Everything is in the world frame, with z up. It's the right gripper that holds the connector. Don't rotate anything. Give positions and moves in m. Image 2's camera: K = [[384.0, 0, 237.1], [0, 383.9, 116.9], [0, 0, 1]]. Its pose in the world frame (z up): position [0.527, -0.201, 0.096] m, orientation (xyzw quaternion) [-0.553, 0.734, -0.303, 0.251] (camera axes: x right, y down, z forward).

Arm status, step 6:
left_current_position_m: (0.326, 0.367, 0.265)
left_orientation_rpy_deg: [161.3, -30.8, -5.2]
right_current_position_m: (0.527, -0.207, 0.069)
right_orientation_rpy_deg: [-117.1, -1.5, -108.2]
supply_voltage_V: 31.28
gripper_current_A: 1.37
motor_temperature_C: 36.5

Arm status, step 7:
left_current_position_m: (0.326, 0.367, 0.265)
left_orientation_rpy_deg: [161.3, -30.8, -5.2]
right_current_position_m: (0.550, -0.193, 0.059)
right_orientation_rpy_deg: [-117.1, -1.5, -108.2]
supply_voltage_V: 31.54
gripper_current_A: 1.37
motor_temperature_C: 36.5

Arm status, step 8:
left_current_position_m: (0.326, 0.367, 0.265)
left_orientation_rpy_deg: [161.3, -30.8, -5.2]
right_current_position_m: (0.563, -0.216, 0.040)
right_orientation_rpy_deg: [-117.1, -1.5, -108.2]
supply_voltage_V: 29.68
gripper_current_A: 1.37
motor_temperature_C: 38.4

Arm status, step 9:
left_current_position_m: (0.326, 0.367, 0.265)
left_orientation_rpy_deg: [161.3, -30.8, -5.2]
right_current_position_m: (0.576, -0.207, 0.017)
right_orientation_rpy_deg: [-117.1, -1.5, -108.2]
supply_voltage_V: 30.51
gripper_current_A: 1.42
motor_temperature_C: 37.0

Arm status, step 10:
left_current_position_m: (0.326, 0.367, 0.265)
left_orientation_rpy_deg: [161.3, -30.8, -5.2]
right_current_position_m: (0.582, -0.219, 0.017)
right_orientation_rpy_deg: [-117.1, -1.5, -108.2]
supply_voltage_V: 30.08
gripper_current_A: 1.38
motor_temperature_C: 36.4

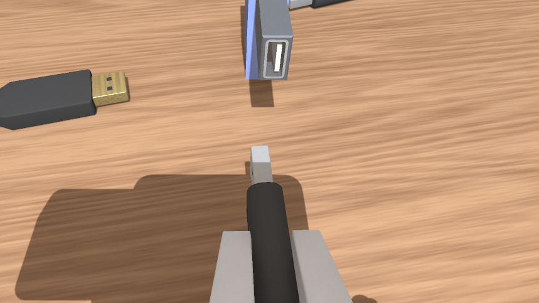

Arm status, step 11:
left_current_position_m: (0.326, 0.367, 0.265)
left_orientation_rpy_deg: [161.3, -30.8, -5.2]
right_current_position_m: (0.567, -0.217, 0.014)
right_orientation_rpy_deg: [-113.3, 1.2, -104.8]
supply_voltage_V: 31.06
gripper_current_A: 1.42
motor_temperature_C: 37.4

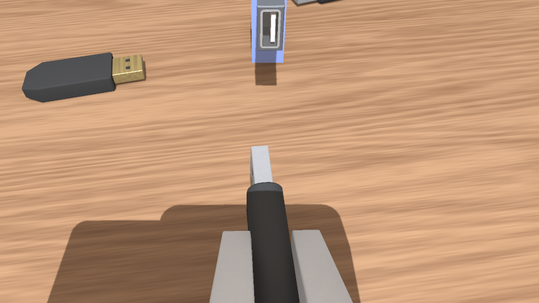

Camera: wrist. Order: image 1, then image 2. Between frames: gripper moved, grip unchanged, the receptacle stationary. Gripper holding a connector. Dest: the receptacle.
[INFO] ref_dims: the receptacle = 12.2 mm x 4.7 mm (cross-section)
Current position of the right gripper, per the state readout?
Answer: (0.567, -0.217, 0.014)
